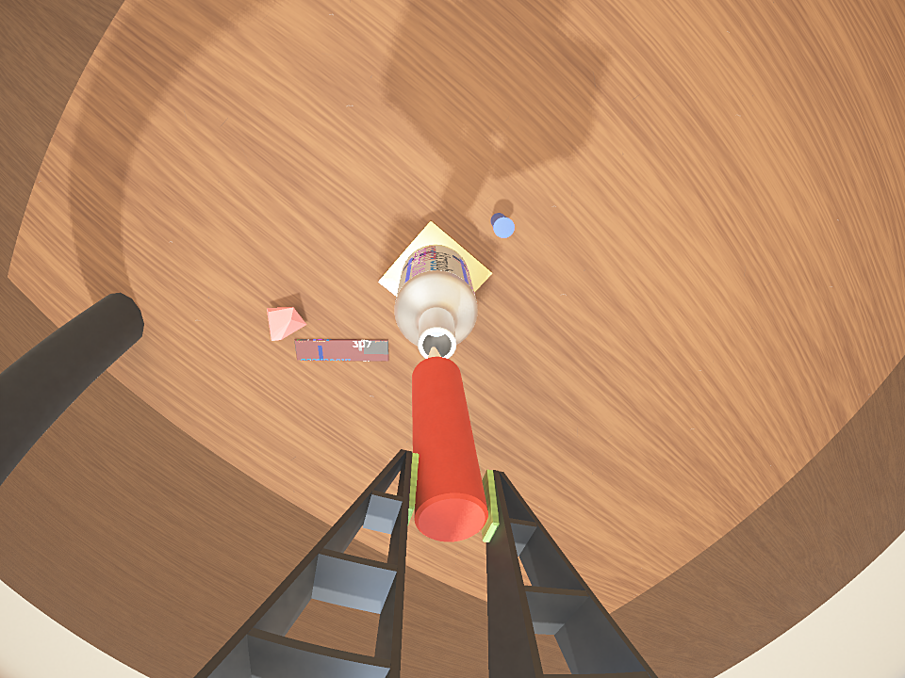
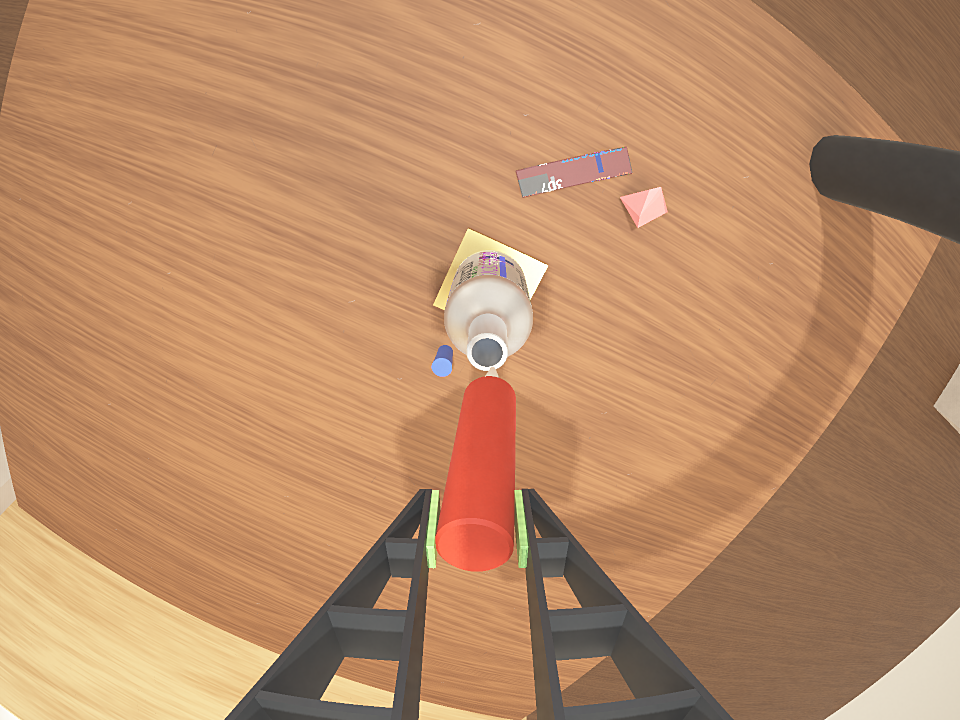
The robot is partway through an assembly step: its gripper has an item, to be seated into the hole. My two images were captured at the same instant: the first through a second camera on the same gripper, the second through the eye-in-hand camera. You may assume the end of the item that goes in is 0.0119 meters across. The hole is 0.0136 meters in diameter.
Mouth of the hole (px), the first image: (437, 345)
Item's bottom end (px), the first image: (433, 349)
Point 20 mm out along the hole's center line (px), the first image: (437, 365)
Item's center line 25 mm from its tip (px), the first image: (436, 378)
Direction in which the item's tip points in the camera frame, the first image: [-0.08, -0.43, 0.90]
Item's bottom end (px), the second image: (492, 369)
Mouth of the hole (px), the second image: (487, 352)
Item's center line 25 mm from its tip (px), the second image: (489, 399)
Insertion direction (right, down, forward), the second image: [0.03, -0.42, 0.91]
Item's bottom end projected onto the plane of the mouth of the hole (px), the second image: (492, 358)
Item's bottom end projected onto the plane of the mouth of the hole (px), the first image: (433, 338)

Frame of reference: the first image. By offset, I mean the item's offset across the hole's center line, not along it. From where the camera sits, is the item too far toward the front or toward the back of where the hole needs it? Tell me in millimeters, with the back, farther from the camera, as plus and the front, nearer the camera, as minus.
-3.3 mm

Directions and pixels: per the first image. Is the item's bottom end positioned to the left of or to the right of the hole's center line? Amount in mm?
1.6 mm left

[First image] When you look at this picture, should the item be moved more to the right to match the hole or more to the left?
right

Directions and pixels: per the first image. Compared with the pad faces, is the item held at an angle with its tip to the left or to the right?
Left

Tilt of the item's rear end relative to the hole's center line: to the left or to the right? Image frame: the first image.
Right

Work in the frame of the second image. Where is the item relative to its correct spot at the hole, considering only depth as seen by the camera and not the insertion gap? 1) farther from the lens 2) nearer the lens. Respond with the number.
1

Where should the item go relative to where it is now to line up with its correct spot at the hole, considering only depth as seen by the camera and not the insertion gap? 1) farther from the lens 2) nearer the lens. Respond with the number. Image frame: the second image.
2
